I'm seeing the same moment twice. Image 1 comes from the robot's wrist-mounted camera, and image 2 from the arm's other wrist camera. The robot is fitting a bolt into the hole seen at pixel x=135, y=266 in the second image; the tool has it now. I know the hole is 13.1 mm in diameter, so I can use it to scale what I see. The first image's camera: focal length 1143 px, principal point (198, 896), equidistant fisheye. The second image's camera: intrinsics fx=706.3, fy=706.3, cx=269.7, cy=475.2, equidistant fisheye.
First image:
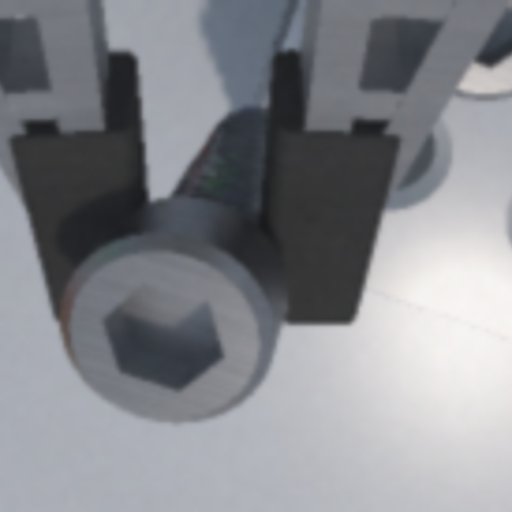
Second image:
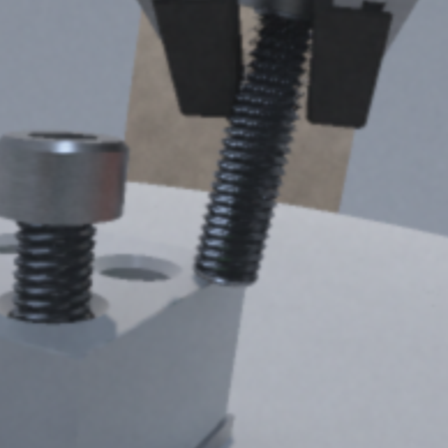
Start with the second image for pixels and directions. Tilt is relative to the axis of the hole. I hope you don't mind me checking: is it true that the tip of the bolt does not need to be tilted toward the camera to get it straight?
No
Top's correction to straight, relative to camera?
4° away from the camera.
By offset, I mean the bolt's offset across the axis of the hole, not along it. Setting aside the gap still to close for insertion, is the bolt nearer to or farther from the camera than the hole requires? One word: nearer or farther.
nearer
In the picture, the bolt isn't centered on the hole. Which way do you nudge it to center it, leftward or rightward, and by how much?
Leftward, 15.6 mm
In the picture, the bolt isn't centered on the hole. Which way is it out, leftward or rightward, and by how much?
Rightward, 15.6 mm
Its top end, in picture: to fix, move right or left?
left
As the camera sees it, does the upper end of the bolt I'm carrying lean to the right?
Yes
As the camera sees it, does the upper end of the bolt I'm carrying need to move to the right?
No
